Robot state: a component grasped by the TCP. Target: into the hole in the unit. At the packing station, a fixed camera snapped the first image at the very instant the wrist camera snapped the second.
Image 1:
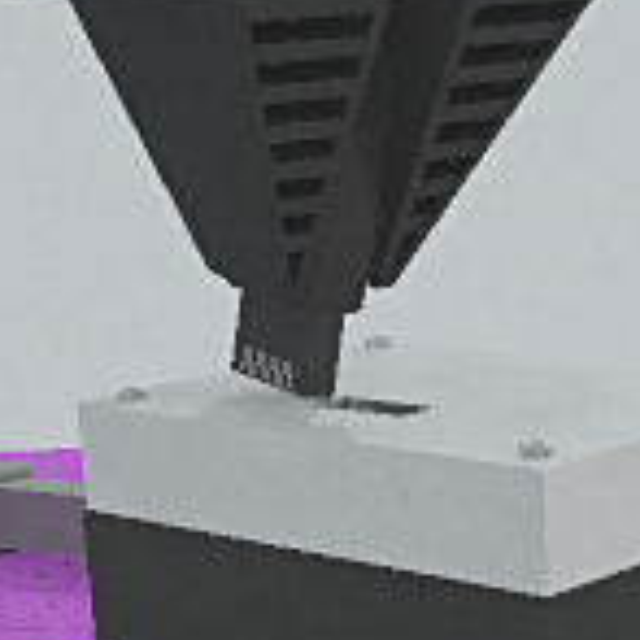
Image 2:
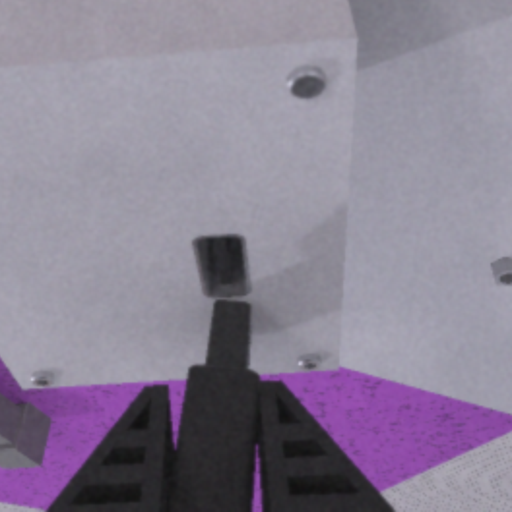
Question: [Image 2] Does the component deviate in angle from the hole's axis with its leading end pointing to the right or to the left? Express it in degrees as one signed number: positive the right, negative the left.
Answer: 7.7

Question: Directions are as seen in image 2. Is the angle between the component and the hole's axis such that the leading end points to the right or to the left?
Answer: right

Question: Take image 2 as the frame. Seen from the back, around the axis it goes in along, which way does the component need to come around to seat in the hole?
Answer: Counterclockwise

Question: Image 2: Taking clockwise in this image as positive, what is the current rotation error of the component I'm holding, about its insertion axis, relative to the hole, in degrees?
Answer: +4.2°

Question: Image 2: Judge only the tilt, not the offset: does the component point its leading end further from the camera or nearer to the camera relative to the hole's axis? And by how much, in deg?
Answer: 8.6° further

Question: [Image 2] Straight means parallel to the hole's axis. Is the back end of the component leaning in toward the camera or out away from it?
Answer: toward

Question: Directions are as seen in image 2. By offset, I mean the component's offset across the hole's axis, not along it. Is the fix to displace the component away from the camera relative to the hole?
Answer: No

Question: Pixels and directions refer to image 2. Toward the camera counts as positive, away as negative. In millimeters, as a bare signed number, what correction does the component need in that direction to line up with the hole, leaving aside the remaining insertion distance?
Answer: 17.1
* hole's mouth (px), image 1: (372, 406)
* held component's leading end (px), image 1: (281, 383)
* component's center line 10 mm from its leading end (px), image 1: (291, 311)
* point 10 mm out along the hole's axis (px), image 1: (368, 331)
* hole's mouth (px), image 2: (223, 267)
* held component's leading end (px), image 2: (232, 330)
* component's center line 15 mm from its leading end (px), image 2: (222, 420)
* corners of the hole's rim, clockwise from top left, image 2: (195, 238), (240, 235), (248, 293), (207, 296)
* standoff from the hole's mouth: 1.6 mm
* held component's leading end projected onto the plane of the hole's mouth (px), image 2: (232, 320)
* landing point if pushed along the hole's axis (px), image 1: (282, 395)
